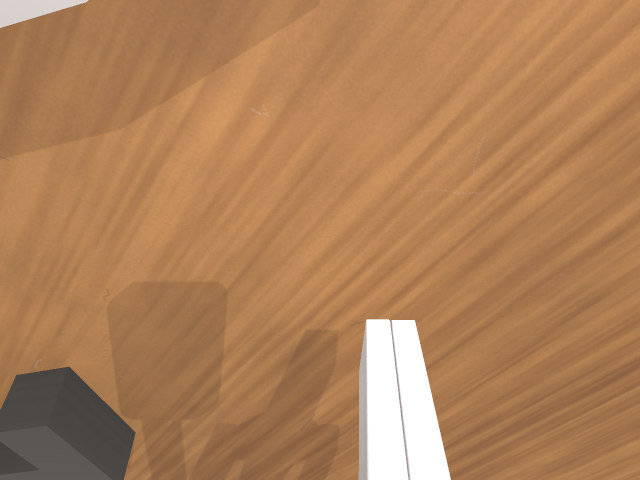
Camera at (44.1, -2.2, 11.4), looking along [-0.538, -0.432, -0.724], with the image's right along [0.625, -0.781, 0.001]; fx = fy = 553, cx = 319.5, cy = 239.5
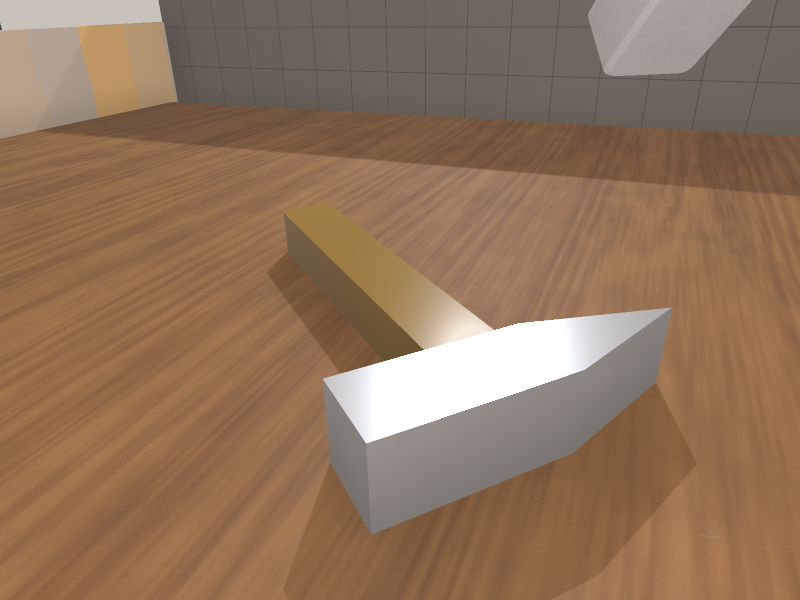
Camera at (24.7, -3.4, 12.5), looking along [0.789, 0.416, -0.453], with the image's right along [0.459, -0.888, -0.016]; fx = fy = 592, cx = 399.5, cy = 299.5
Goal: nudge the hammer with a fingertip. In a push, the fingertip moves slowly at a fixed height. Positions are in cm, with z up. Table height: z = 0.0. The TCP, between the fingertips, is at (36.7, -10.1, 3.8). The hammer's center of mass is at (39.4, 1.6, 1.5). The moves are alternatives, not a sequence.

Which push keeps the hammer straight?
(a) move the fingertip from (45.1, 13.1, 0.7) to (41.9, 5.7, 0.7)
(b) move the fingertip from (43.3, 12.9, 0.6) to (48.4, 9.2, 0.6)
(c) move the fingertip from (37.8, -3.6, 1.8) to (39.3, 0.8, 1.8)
(c)

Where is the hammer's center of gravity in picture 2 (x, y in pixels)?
(477, 389)
